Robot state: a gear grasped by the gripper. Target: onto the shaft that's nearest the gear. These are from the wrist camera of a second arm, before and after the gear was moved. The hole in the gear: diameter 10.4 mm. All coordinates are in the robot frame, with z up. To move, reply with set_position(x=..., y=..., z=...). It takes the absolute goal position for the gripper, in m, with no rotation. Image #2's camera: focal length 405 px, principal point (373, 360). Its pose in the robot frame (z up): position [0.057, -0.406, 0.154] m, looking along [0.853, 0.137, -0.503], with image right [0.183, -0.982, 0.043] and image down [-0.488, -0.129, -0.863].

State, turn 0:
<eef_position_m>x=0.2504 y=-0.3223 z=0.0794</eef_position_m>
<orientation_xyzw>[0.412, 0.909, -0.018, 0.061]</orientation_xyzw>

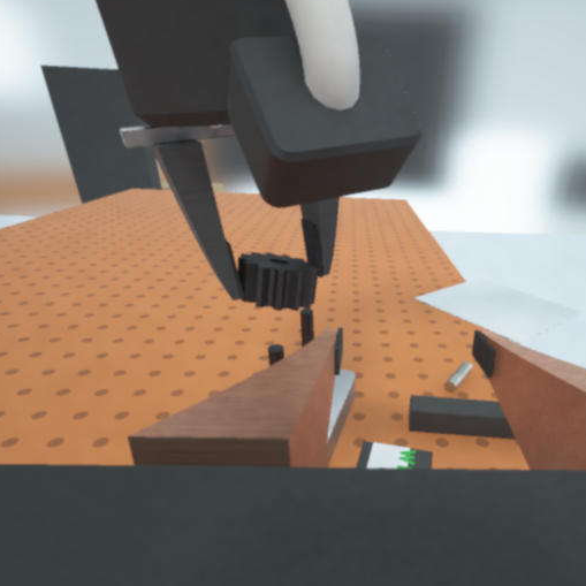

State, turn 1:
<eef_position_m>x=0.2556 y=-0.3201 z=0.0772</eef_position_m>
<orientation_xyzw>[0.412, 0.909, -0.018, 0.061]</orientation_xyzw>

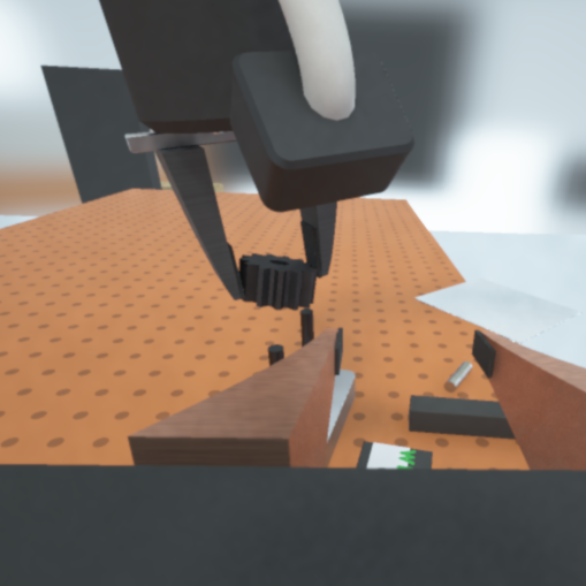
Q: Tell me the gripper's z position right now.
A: 0.0772 m

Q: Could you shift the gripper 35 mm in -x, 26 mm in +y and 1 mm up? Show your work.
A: Now at x=0.2556 y=-0.3201 z=0.0772
Move by x=-0.0350 y=0.0260 z=0.0010
x: 0.2556 - 0.0350 = 0.2206
y: -0.3201 + 0.0260 = -0.2941
z: 0.0772 + 0.0010 = 0.0782
Final answer: set_position(x=0.2206, y=-0.2941, z=0.0782)

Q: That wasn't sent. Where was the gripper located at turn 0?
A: x=0.2504 y=-0.3223 z=0.0794
